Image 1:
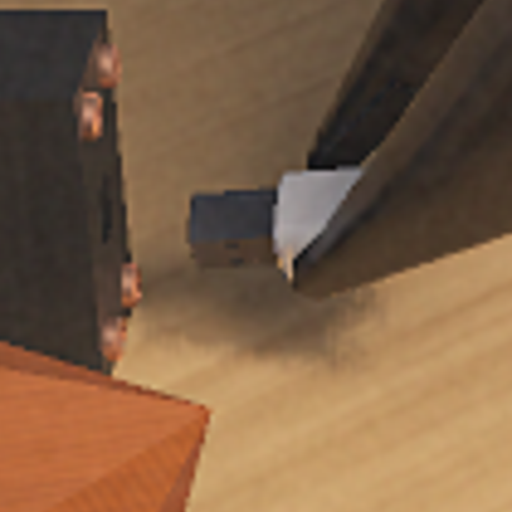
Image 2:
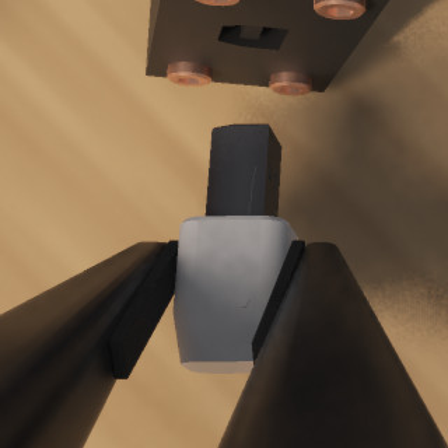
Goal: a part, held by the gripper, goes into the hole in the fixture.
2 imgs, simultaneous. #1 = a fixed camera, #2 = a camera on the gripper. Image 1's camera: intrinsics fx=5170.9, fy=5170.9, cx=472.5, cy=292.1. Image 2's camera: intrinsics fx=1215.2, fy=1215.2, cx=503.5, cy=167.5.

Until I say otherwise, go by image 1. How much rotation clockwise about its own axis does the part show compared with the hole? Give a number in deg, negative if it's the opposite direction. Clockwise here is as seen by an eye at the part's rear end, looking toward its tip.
-20.1
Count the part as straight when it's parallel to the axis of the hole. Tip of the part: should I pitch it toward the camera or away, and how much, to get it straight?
Toward, 4.2°
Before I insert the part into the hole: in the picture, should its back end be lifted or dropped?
Dropped
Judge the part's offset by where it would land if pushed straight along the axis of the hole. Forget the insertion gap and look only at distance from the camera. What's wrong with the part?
Too far from the camera.
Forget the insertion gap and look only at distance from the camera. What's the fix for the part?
Move it toward the camera.
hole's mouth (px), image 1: (105,209)
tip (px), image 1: (195,234)
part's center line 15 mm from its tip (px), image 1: (307,226)
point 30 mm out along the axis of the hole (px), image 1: (333,210)
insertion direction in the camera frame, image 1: [-0.99, -0.01, 0.11]
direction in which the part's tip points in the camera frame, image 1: [-0.98, 0.07, 0.19]
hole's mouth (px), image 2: (252,36)
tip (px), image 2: (246,134)
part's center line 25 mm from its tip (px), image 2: (233,332)
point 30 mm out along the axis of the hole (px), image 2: (239,277)
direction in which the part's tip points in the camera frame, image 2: [0.00, -0.95, 0.32]
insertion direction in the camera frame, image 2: [0.00, -0.98, 0.22]
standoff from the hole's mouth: 11.5 mm
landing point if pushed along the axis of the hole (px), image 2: (251,46)
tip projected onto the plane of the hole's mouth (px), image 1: (108,234)
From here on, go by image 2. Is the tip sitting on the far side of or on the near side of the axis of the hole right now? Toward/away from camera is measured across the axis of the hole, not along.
far side
